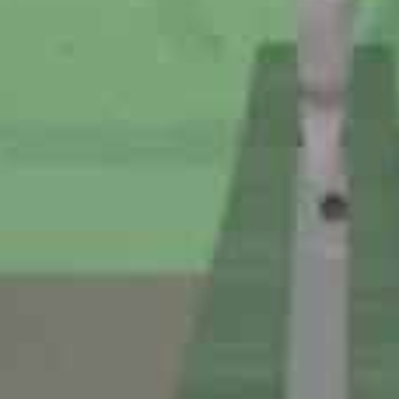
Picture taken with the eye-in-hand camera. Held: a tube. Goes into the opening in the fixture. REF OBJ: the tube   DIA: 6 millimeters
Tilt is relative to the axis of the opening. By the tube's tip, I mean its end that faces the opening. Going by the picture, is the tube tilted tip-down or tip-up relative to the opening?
tip-up
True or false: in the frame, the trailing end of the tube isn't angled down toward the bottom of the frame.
False
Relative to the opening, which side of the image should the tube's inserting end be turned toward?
Right
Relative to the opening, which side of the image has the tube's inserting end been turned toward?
Left
